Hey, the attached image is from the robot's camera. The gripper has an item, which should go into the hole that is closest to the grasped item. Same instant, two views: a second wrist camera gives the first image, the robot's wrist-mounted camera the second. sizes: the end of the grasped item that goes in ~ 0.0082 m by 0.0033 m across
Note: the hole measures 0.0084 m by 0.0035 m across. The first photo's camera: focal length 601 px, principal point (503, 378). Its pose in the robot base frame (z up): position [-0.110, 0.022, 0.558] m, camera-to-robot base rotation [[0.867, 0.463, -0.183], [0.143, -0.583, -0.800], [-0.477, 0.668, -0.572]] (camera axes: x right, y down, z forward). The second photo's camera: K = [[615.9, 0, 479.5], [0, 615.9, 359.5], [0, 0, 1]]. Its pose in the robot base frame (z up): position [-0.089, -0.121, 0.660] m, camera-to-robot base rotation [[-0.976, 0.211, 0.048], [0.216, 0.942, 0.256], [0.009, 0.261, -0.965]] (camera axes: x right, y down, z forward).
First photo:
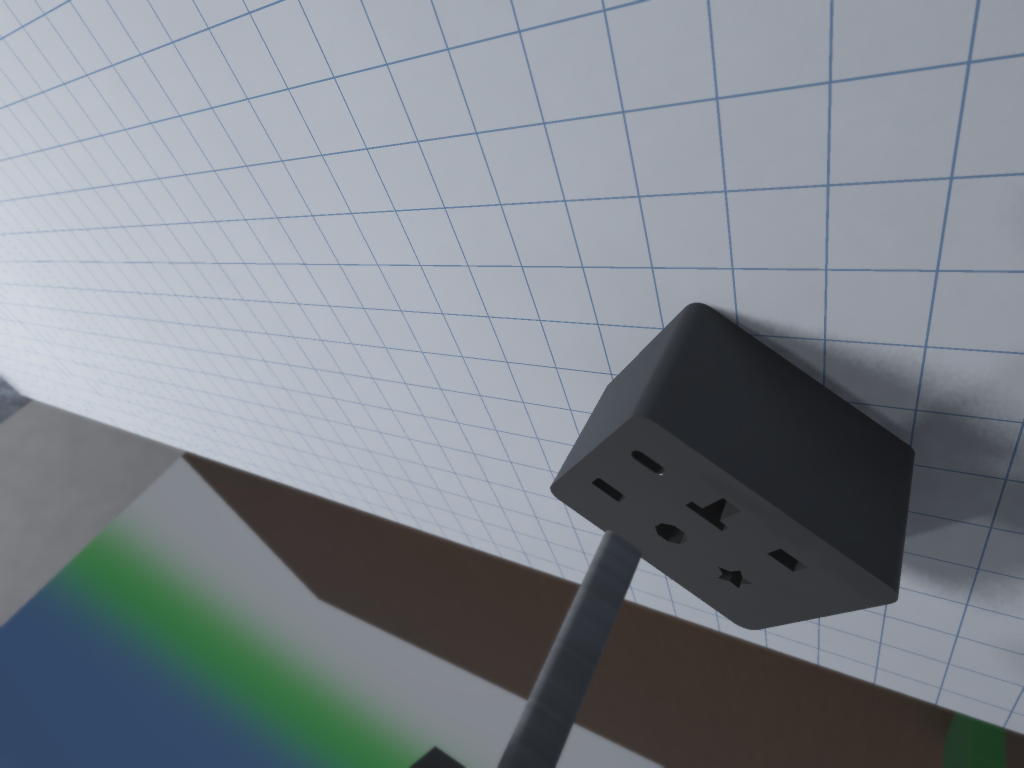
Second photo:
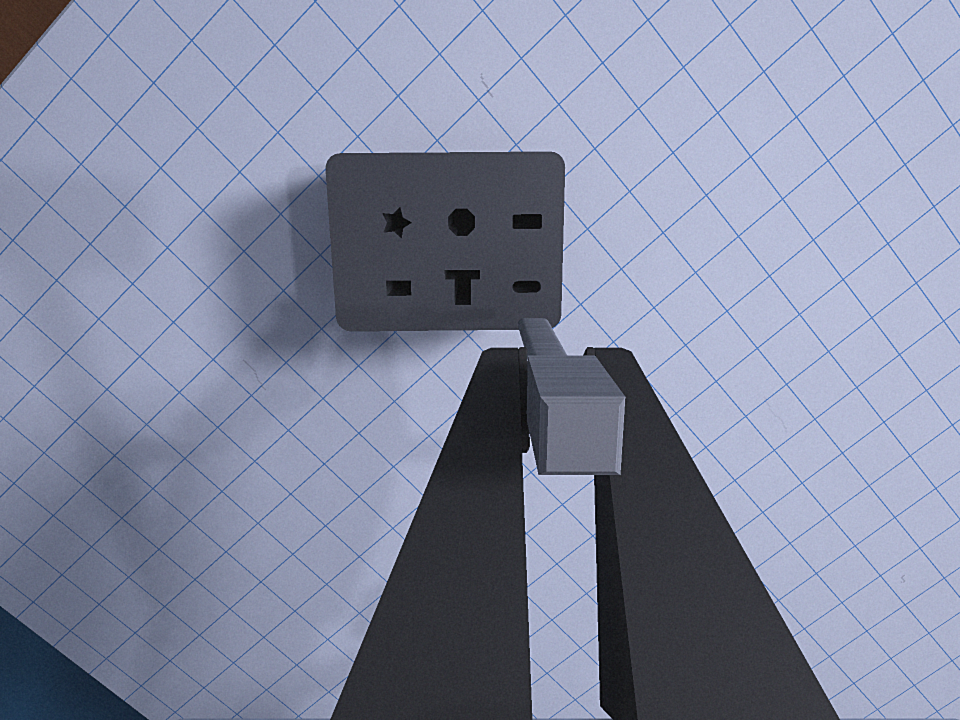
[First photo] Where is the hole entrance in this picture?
(648, 462)

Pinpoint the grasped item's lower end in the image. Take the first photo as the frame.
(623, 543)

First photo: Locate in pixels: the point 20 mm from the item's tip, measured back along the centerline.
(582, 638)

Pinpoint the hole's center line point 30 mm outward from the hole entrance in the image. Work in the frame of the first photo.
(595, 577)

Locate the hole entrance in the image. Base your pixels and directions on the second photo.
(526, 286)

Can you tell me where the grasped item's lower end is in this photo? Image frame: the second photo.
(533, 324)

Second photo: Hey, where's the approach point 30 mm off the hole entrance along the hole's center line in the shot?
(536, 304)

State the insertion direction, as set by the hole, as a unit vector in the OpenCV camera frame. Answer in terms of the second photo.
[-0.01, -0.26, 0.97]

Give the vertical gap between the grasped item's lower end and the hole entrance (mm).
23.7

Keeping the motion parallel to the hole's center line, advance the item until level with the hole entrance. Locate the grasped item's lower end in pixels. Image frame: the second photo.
(525, 308)

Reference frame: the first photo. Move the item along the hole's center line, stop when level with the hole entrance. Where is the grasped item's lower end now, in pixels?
(663, 452)

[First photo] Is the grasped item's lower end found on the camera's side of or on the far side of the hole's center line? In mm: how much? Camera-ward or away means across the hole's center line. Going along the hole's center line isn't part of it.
6.0 mm to the camera's side

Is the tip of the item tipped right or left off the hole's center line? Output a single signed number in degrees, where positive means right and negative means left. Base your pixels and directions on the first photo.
-0.3

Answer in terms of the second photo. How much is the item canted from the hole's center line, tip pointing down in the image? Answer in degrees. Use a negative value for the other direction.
0.5
